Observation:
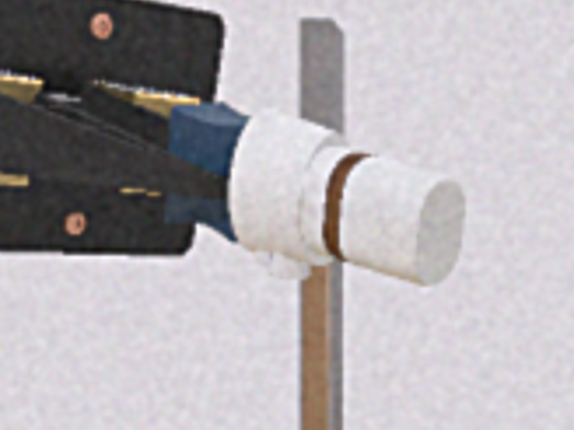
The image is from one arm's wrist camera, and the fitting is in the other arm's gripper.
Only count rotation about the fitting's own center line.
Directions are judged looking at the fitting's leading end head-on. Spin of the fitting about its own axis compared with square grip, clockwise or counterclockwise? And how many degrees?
Counterclockwise, 8 deg
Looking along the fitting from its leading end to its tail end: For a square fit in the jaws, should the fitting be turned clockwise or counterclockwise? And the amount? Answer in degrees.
Clockwise, 8 deg
